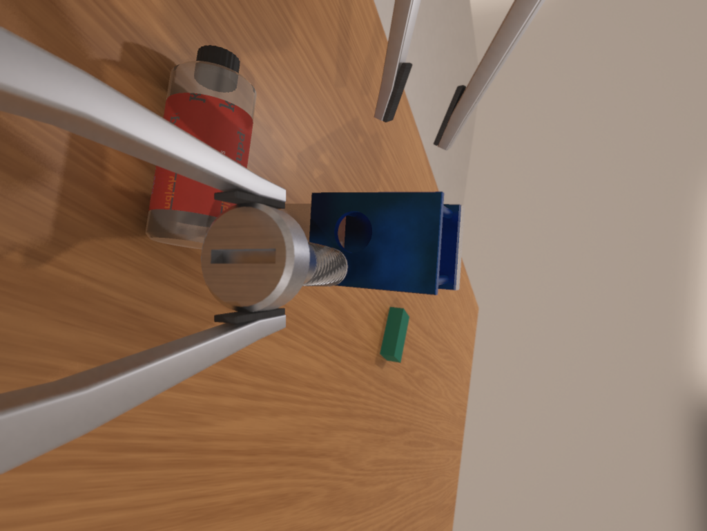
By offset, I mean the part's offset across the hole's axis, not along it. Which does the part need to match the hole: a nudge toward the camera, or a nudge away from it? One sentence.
It needs a nudge toward the camera.

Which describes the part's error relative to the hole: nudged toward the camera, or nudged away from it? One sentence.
It's nudged away from the camera.

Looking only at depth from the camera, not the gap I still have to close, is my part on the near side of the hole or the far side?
It's on the far side.

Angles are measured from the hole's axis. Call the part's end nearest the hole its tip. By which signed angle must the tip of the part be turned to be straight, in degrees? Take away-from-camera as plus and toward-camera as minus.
-3°

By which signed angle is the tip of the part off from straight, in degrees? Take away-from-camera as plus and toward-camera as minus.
+3°

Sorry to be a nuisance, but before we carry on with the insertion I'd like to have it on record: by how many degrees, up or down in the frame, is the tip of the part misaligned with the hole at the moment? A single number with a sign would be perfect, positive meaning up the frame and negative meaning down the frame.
-3°

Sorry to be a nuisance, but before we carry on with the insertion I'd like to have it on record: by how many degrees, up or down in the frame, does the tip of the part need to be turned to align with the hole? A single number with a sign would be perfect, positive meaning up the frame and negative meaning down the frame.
+3°

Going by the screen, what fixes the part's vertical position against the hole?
Bring it higher

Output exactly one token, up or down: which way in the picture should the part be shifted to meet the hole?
up
